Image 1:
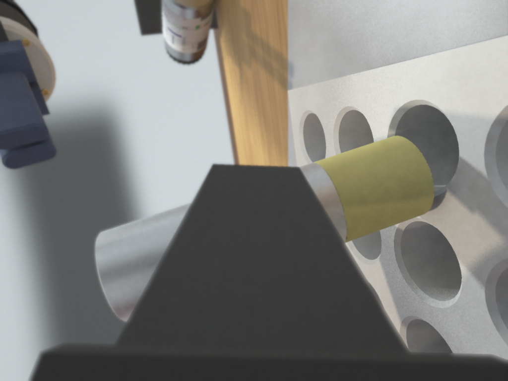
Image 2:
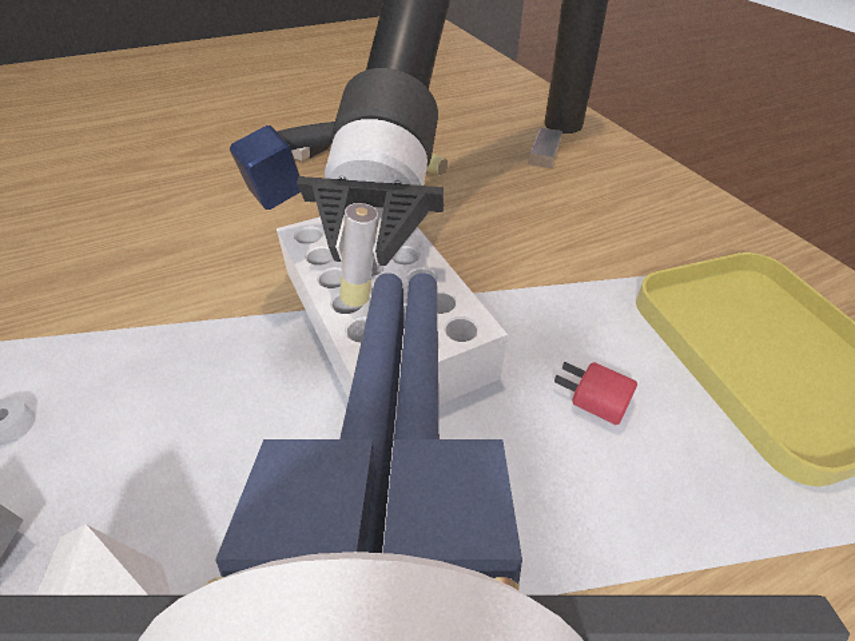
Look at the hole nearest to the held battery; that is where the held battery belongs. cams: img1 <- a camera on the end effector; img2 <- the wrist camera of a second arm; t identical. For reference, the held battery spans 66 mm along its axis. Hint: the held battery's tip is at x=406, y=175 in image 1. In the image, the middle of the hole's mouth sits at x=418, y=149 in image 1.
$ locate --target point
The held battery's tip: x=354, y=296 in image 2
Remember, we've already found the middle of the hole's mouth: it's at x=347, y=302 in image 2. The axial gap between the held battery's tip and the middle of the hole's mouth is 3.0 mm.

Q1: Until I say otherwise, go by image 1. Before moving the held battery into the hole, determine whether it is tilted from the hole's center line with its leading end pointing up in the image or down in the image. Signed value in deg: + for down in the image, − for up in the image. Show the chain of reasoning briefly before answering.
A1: Leading end at x=406, y=175
50 mm back along its center line: x=187, y=250
If it were straight, that would be at x=180, y=227
The difference has a component of 26.9 px down in the image
At about 5.16 px/mm, that's 26.9 / 5.16 = 5.2 mm
Its back end leans asin(5.2 / 50) = 6° that way, so its leading end points up in the image
Answer: -6
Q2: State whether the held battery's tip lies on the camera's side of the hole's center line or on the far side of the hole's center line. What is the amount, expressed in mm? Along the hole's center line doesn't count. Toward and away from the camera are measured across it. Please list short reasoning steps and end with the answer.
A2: Image 1: leading end at x=406, y=175, hole at x=418, y=149
Image 2: leading end at x=354, y=296, hole at x=347, y=302
Let g be the gap along the axis, d the offset away from image 1's camera, and s the offset downward in image 1
s ≈ 4.9 mm
In image 1 it looks 3.3 mm out along the axis: 0.77 g + 0.64 d - 0.02 s = 3.3
In image 2 it looks 2.8 mm out along the axis: 0.73 g - 0.6 d + 0.33 s = 2.8
Solving: g = 3.0 mm, d = 1.7 mm
Answer: Far side, 1.7 mm
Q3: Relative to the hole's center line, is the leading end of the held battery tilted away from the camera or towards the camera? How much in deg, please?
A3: Towards, 7°
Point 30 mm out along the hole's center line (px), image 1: x=291, y=176
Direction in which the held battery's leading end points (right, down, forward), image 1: [0.94, -0.31, 0.12]
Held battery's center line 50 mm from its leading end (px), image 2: x=359, y=234
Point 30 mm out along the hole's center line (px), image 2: x=341, y=265
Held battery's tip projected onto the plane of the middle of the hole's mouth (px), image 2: x=355, y=300
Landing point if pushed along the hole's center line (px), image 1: x=418, y=172
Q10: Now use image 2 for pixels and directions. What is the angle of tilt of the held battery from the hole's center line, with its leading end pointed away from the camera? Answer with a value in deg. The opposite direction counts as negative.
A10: 3
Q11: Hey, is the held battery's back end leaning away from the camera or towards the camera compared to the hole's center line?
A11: Towards
